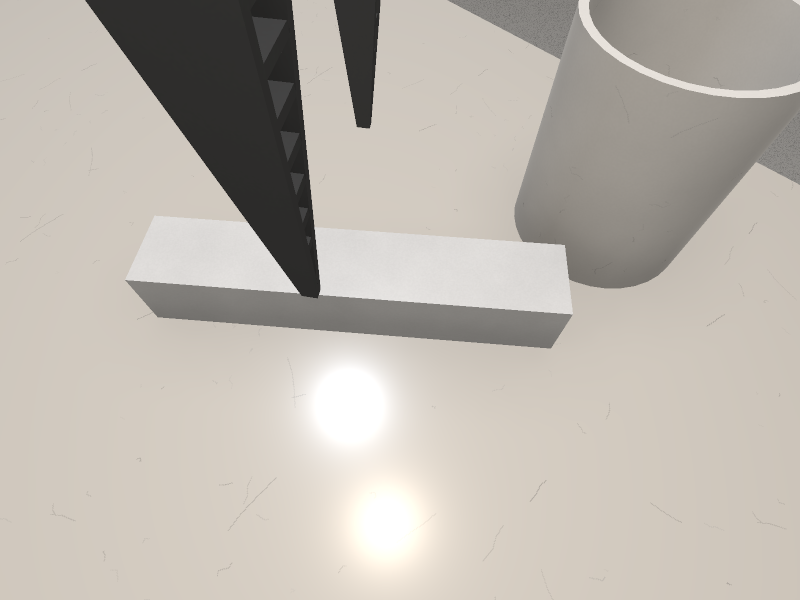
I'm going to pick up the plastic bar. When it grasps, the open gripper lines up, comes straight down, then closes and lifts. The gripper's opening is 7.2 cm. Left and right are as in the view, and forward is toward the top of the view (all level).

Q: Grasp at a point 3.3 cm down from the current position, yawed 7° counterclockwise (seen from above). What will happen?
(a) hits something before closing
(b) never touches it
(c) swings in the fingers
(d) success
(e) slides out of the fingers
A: b
